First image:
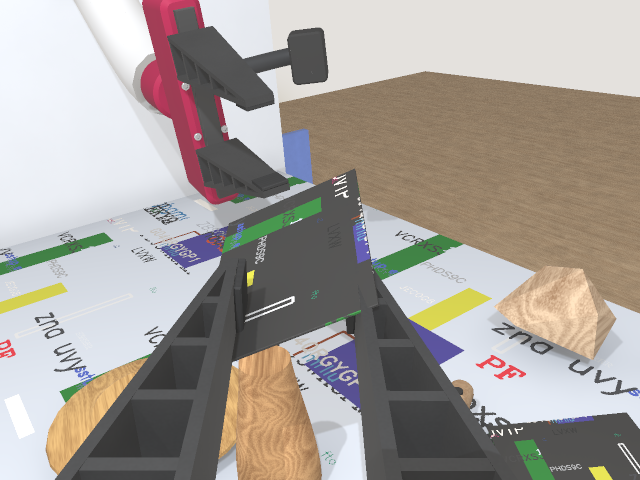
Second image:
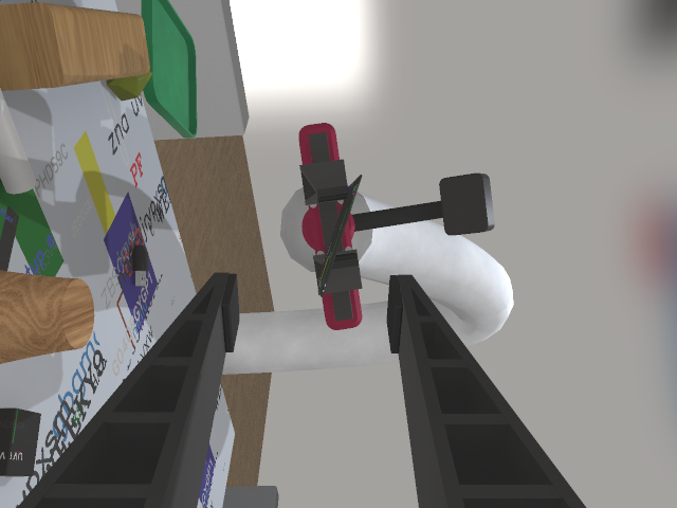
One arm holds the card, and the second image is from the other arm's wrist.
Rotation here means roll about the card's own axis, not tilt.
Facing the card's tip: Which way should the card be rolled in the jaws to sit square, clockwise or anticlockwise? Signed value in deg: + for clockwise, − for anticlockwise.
-26
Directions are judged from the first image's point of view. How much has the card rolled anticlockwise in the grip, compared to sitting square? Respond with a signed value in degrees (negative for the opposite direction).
26
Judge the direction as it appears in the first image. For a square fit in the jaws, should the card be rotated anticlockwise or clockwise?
clockwise
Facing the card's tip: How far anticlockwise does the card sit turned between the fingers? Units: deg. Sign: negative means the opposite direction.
-26
